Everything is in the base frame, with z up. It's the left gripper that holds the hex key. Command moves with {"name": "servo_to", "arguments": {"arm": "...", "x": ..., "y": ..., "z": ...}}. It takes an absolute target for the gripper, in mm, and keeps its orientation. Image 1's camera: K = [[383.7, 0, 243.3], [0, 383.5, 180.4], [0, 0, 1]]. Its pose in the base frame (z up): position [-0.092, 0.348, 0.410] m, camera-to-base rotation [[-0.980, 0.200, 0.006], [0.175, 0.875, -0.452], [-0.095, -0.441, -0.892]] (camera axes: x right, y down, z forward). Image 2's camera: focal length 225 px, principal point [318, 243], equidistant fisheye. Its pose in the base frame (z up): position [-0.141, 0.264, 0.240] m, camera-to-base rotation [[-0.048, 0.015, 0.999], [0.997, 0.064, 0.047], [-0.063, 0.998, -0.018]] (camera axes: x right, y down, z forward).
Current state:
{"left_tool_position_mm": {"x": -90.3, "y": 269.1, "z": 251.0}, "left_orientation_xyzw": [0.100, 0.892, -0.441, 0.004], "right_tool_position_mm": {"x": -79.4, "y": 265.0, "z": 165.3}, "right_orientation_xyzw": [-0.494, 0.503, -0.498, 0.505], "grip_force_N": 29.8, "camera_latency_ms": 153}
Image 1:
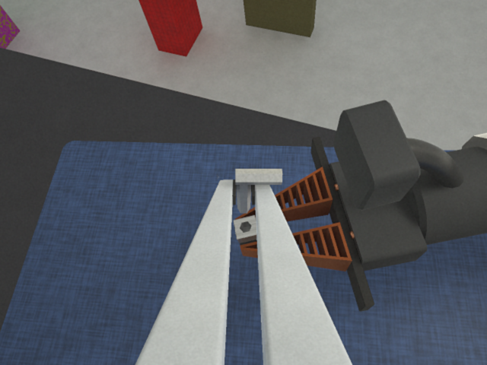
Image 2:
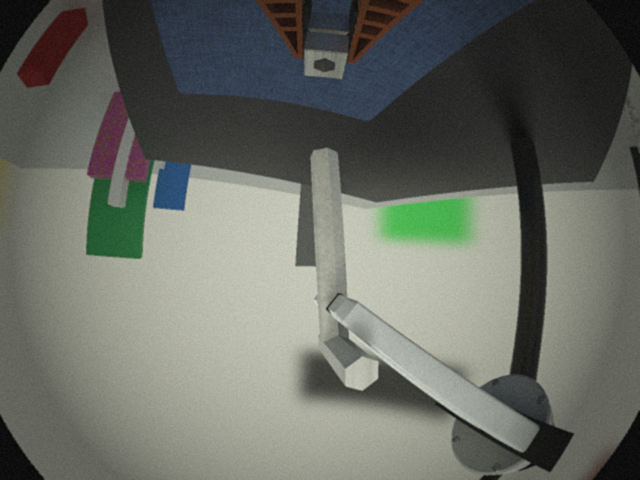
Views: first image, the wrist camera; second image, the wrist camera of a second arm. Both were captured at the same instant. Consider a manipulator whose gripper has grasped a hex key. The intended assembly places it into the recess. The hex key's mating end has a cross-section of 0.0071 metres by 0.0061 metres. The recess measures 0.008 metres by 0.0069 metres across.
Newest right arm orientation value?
[-0.494, 0.503, -0.498, 0.505]
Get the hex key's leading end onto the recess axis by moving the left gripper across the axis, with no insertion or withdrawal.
{"name": "servo_to", "arguments": {"arm": "left", "x": -85.2, "y": 267.0, "z": 250.5}}
